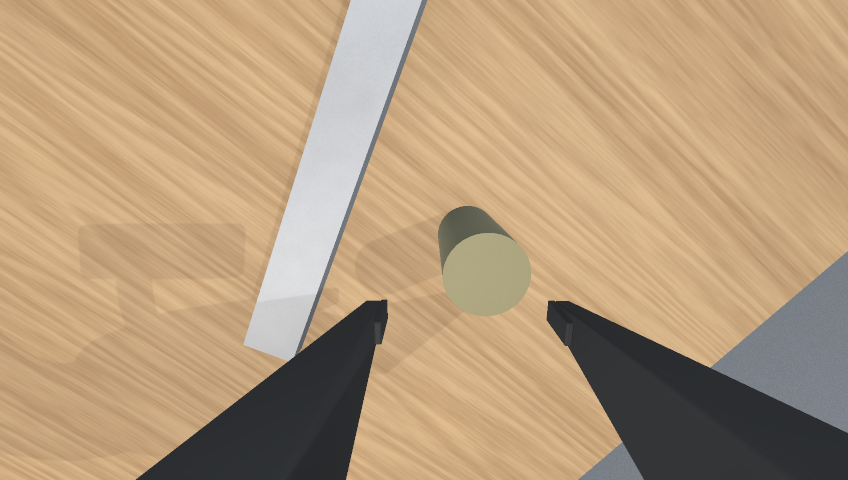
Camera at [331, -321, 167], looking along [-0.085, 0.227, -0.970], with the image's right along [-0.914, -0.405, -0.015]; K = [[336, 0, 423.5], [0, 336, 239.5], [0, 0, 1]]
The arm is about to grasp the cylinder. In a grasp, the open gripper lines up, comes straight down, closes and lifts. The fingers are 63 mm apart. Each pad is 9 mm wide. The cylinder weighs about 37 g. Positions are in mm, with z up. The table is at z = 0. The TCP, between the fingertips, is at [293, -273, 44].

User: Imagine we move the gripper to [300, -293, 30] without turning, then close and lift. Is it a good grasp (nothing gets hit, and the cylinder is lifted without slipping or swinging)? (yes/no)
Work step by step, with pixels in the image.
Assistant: Open fingertips: [396, 248] and [545, 248]
Their height above the table: 30 mm
Way in: clear.
The fingers overlap it by 31 mm from their tips.
Width at the pads: 29 mm
Once gripped, the pads press on it head-on.
Weight: about 37 g
Center of mass: [474, 250], 1 mm horizontally from the middle of where it's gripped
The pads can hold that.
Answer: yes
